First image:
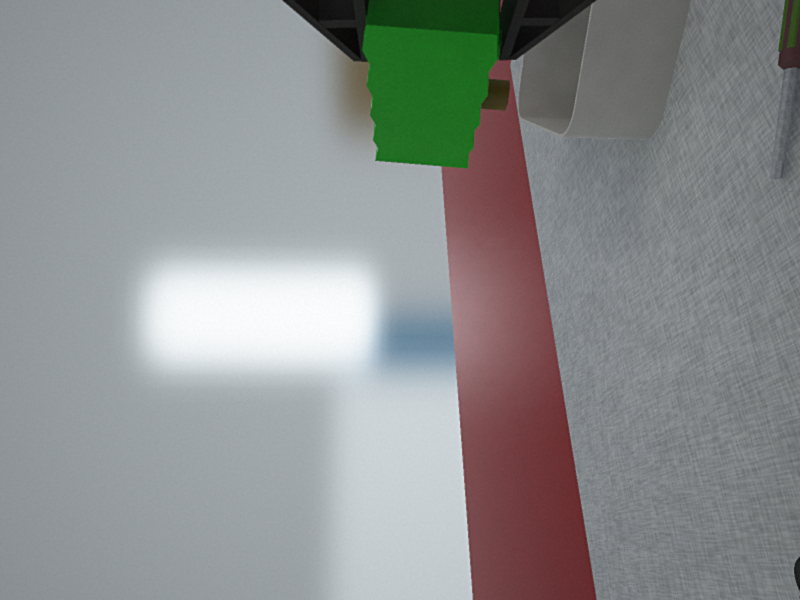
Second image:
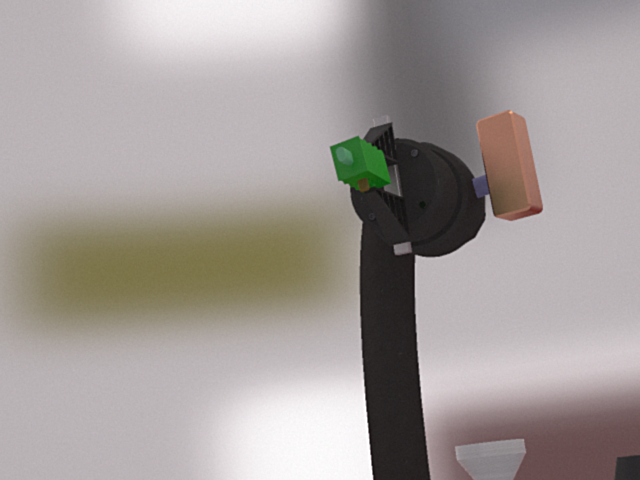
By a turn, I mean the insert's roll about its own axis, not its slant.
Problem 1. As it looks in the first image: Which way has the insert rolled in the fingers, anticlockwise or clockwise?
Clockwise

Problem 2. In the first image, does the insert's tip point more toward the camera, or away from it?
Away
